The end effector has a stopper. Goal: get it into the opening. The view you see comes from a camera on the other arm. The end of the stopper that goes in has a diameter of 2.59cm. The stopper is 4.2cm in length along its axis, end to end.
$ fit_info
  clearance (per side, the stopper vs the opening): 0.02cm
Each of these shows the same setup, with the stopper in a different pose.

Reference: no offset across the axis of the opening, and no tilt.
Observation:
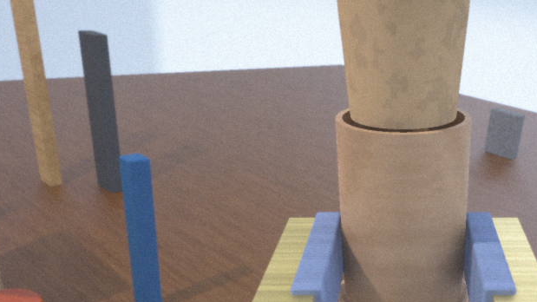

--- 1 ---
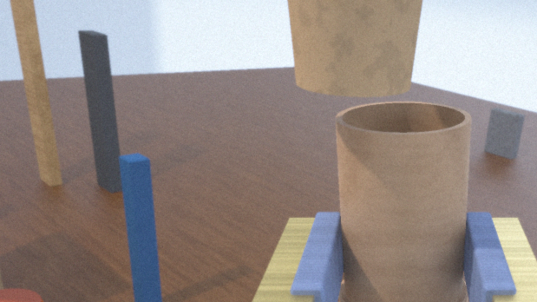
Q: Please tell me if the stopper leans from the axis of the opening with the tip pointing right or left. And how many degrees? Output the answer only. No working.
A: 3 degrees left
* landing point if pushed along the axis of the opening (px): x=355, y=122

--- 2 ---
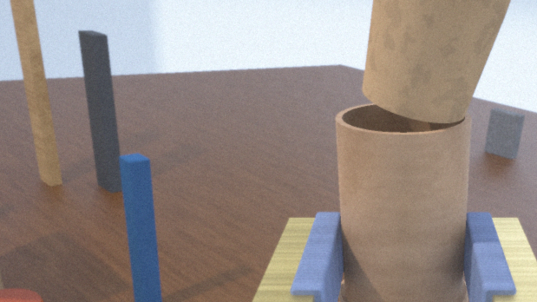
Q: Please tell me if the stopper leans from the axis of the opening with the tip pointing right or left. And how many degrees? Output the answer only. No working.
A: 14 degrees left
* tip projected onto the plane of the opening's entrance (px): x=414, y=115

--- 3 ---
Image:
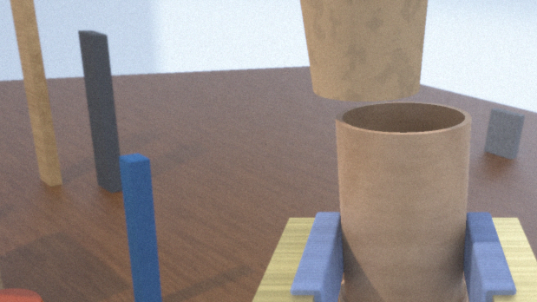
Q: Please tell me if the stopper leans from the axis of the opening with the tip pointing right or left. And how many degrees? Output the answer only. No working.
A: 0 degrees
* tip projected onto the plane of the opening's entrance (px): x=367, y=113

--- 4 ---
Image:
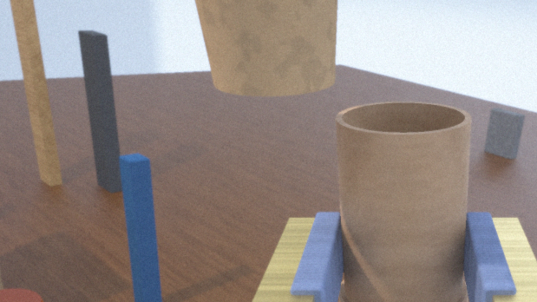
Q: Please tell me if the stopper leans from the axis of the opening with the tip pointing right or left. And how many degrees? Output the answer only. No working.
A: 1 degree left
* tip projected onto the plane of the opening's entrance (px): x=280, y=127

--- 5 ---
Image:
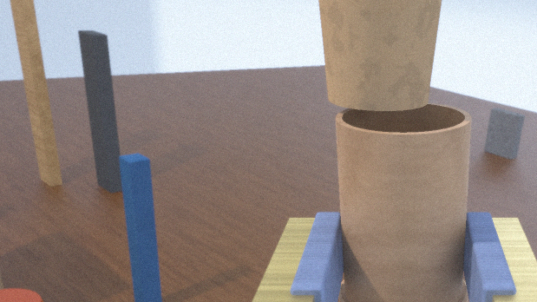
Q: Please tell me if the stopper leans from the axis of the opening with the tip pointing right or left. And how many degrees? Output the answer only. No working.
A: 2 degrees left
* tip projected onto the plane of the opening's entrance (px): x=378, y=107
